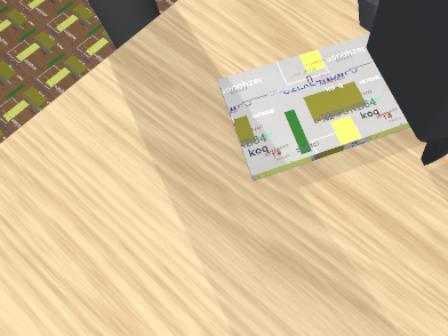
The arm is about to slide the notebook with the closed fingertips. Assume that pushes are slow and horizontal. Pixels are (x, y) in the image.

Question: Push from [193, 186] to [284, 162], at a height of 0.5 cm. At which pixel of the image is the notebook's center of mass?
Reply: [316, 102]

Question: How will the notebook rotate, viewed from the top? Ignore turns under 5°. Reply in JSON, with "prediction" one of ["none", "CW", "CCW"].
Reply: {"prediction": "CCW"}
